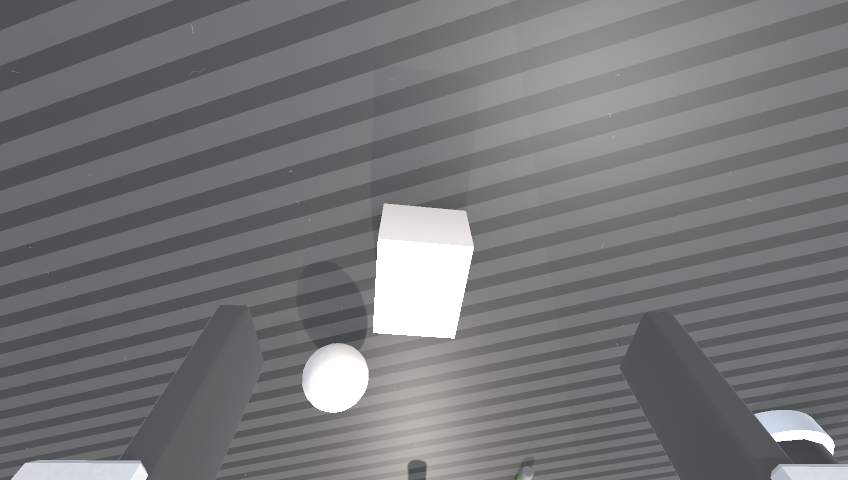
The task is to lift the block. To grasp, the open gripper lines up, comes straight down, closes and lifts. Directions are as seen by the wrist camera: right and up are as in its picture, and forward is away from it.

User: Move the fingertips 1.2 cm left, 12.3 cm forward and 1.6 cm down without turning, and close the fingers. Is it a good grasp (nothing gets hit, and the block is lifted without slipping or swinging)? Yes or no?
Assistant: Yes

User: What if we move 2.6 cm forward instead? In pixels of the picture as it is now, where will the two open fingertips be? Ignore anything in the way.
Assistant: [292, 314] and [588, 319]

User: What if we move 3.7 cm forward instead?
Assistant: [302, 308] and [576, 313]

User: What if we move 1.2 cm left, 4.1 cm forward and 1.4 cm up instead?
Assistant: [274, 271] and [542, 276]

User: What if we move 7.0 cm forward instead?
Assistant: [324, 295] and [548, 299]
